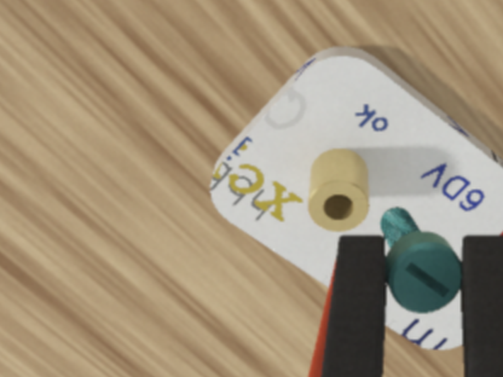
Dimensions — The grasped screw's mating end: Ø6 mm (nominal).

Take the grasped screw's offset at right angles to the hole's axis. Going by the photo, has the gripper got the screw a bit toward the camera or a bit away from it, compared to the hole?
A bit toward the camera, 16 mm.
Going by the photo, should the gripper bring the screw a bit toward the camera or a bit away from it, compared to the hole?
A bit away from the camera, 16 mm.
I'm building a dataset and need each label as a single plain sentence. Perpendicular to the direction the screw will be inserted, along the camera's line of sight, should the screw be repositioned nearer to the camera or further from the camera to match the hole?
It should be repositioned further from the camera.
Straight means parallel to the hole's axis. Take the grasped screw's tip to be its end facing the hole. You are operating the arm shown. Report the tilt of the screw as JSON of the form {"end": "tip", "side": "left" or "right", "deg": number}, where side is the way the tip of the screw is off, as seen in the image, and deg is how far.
{"end": "tip", "side": "left", "deg": 9}
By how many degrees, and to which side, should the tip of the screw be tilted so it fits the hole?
9° to the right
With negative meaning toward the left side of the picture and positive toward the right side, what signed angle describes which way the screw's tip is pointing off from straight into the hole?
-9°
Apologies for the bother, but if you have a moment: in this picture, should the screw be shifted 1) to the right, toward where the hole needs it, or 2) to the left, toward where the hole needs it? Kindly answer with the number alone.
2
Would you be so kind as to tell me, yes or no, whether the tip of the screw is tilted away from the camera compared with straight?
Yes
